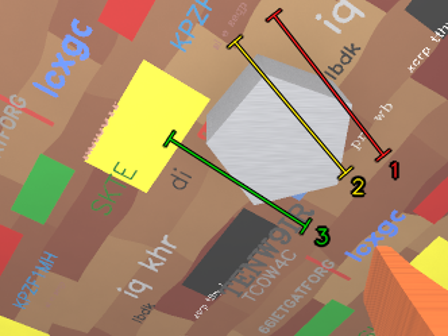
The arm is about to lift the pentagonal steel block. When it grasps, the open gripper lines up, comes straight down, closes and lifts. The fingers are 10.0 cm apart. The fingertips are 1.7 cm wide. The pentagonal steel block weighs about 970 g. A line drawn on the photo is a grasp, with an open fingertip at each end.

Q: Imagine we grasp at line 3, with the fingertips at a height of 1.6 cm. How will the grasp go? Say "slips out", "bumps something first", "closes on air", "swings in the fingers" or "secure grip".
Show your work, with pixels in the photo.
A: Open fingertips: (169, 138) and (305, 226)
Way in: clear.
The fingers overlap it by 2.0 cm from their tips.
They meet a corner or a slope.
That's too steep for friction to hold.
Answer: slips out
